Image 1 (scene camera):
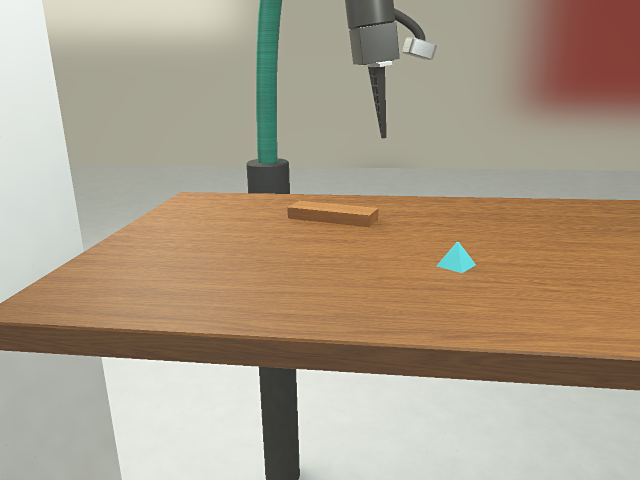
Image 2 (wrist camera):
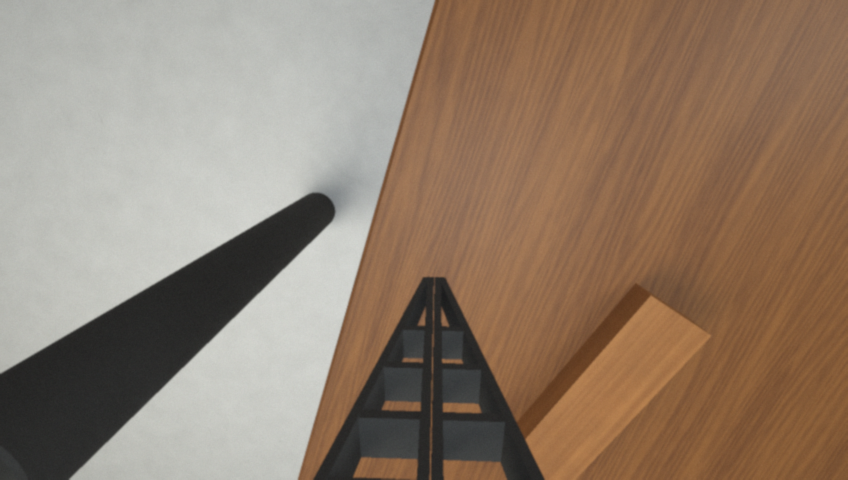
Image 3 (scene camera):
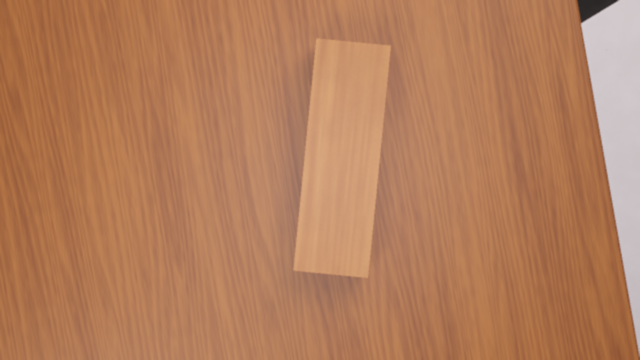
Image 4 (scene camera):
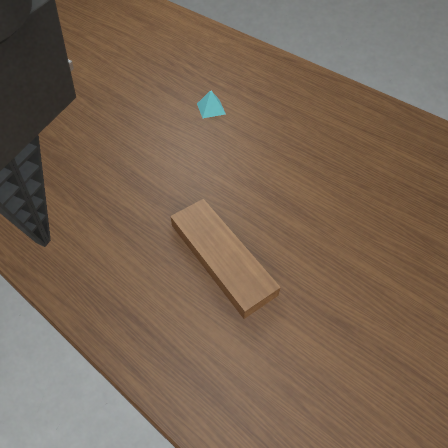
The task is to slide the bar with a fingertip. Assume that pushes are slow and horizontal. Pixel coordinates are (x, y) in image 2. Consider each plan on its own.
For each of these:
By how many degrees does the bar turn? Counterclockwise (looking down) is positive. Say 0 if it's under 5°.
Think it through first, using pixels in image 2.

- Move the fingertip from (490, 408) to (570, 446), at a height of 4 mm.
Center of mass: (596, 393)
Looking along the push, its line passes 40 mm right of the center of mass.
Pushing on the right turns it counterclockwise.
Answer: 29

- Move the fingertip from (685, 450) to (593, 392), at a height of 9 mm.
Center of mass: (596, 393)
The line of the push goes through the center of mass.
That leaves almost no lever to turn it.
Answer: 0

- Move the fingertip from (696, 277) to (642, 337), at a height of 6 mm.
Center of mass: (596, 393)
The line of the push goes through the center of mass.
That leaves almost no lever to turn it.
Answer: 0
